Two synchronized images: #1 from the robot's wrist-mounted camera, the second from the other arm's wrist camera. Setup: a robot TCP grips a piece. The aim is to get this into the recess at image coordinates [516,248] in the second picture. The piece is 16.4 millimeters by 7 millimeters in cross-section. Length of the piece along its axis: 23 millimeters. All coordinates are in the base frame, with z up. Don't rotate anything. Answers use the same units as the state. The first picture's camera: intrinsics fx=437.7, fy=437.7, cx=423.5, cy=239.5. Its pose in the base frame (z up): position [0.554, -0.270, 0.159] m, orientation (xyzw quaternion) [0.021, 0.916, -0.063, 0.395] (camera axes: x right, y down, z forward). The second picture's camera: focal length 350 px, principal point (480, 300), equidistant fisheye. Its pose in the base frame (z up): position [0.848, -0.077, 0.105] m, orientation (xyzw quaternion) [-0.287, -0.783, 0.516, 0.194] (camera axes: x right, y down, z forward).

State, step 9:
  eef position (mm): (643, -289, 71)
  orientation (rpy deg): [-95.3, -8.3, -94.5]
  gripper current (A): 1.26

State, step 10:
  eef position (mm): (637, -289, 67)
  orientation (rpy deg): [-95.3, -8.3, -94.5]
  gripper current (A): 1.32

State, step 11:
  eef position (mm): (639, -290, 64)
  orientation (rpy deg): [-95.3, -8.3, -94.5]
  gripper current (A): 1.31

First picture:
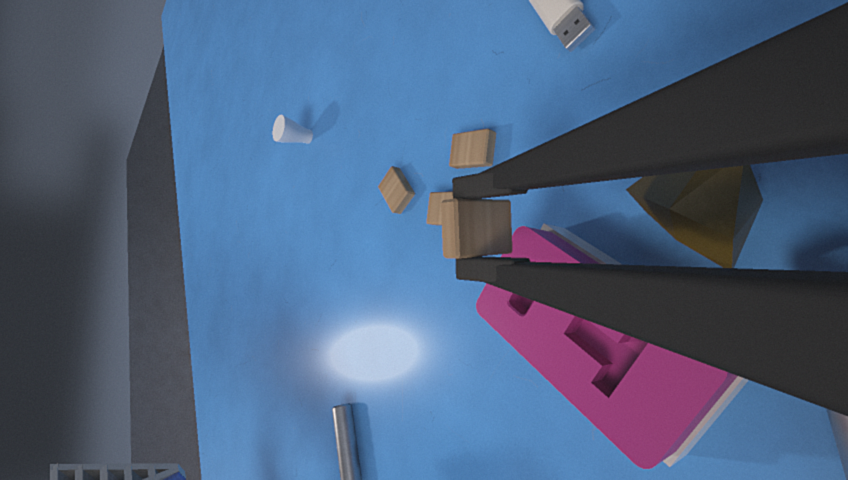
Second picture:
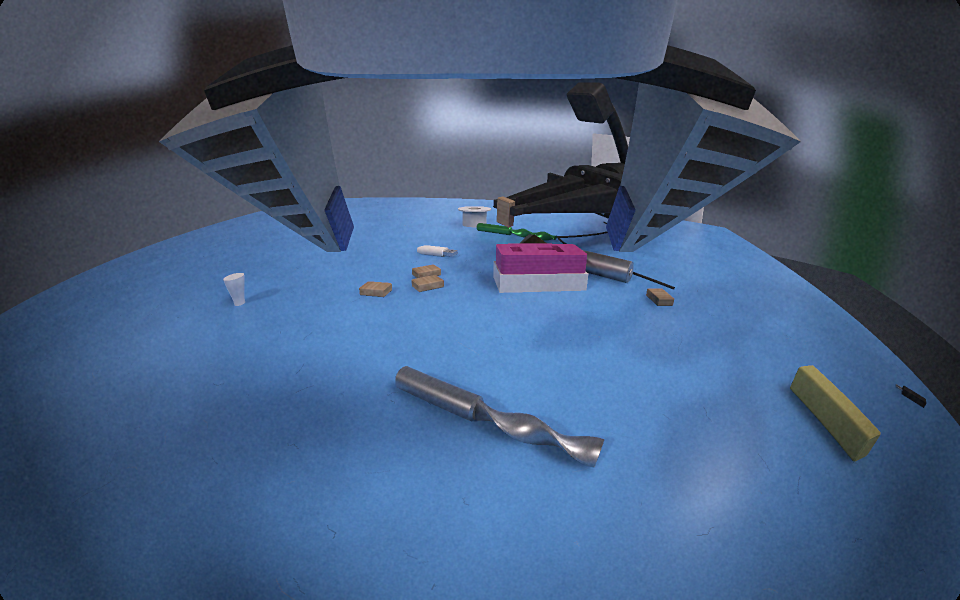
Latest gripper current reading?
1.31 A

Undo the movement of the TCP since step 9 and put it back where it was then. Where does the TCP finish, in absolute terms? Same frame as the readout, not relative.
(643, -289, 71)
